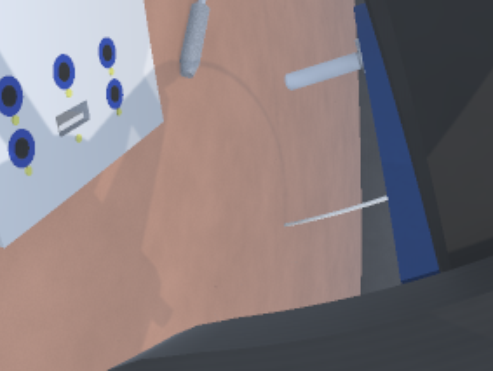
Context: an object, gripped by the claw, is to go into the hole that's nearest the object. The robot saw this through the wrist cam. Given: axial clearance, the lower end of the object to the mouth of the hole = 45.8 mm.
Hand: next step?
Swing the object's back end 14° toward the bottom of the picture and 4° toward the viewer, pivoting on its tip. Move the object 2.0 mm toward the bottom of the picture and 1.6 mm toward the viewer. Then slide it straight in.
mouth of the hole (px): (114, 94)
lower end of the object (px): (286, 82)
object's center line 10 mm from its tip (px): (327, 70)
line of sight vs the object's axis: 80°
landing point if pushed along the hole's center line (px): (118, 86)
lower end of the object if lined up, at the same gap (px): (285, 91)
